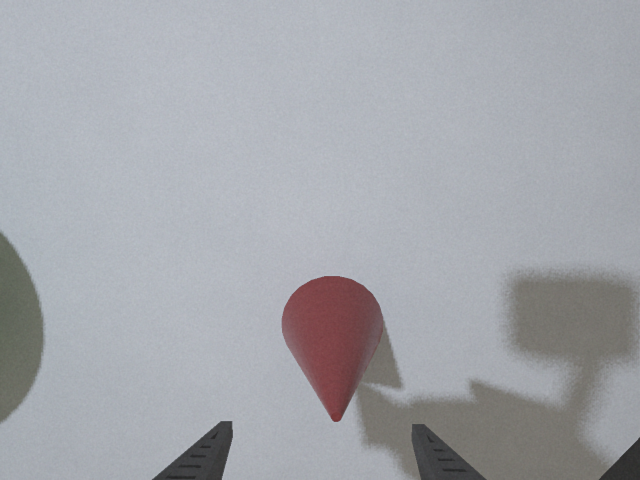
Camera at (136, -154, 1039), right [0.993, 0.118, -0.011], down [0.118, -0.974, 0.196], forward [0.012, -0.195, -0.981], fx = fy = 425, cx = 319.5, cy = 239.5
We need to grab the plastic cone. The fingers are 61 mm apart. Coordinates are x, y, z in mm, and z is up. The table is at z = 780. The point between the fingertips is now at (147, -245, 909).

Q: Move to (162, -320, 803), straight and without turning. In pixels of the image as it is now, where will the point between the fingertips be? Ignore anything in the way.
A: (333, 431)

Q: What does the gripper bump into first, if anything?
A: Nothing

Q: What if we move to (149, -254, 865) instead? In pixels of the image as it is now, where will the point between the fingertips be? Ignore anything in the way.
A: (324, 384)

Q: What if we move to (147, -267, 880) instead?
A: (316, 432)

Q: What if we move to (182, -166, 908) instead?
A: (466, 212)

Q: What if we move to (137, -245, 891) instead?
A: (297, 397)

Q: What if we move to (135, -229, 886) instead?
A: (297, 351)

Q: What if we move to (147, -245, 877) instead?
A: (322, 381)

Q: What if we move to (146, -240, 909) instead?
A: (322, 418)
